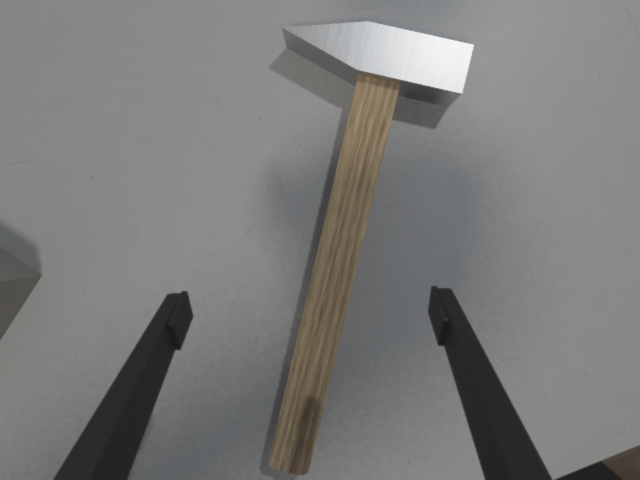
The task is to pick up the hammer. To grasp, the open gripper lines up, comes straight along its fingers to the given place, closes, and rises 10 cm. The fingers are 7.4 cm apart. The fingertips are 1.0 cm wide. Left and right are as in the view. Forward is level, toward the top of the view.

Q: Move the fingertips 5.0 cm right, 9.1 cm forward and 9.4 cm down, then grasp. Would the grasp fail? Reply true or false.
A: true

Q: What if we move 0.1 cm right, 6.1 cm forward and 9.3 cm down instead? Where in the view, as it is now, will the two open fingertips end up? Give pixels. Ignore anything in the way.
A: (248, 155) and (390, 152)

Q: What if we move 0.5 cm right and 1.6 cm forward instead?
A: (205, 252) and (445, 247)
